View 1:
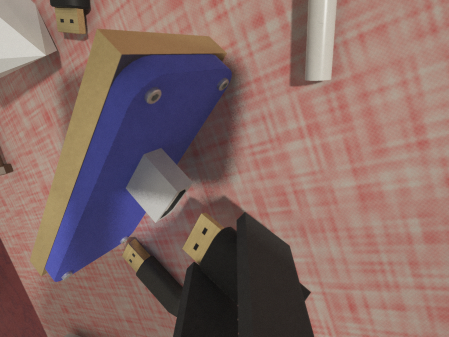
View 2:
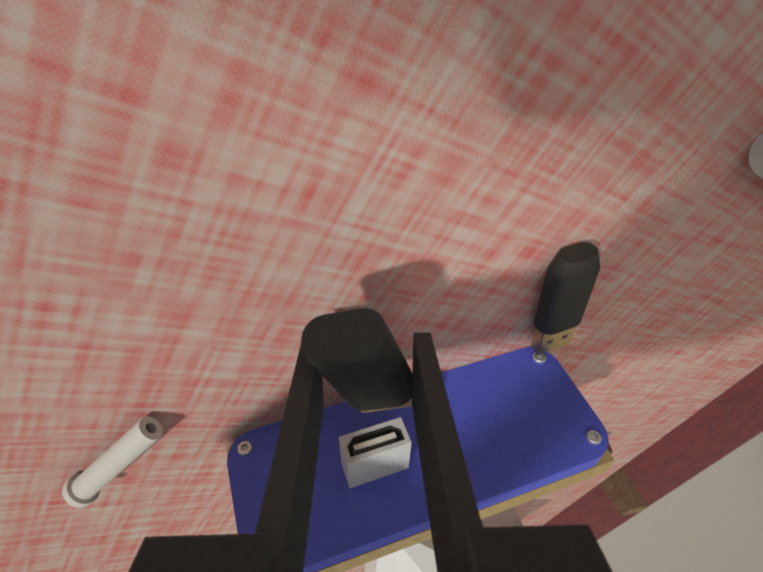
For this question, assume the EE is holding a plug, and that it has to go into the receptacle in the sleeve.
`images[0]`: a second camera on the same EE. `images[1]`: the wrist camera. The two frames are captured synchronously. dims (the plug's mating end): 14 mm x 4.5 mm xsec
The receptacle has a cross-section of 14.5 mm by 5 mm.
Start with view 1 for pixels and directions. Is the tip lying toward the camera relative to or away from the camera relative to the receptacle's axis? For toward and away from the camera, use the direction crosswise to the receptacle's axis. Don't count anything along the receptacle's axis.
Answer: Away
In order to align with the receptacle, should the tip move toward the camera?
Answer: Yes
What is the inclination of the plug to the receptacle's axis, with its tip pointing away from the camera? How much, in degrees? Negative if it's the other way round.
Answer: +18
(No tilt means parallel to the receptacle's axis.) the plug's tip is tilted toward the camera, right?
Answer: no
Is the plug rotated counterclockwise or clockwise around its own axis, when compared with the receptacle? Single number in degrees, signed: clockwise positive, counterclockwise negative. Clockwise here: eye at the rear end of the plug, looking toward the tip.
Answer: +18
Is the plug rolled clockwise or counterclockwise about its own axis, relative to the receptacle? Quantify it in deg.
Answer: 18 deg clockwise
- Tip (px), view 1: (195, 229)
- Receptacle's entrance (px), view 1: (173, 203)
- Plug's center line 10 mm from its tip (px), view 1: (217, 249)
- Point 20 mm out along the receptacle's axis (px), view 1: (216, 252)
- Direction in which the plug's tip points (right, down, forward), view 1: [-0.73, -0.52, 0.44]
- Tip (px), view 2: (389, 400)
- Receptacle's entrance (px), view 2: (374, 439)
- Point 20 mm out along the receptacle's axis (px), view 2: (375, 398)
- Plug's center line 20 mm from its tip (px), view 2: (368, 371)
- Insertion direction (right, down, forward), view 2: [-0.01, 0.69, 0.73]
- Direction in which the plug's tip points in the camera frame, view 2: [0.24, 0.50, 0.83]
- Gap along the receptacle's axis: 10.0 mm
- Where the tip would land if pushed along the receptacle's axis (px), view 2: (388, 420)
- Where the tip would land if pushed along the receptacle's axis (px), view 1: (175, 207)
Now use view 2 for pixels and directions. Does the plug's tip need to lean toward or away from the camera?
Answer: It needs to lean toward the camera.
